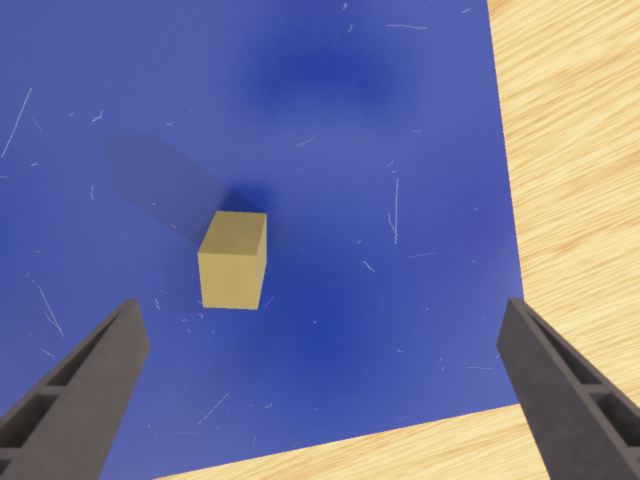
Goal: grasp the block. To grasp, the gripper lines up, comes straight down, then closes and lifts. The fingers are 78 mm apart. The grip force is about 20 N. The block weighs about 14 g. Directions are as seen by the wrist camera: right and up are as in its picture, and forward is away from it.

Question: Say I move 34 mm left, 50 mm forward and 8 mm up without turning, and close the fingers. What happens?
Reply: The fingers miss it, and close on air.
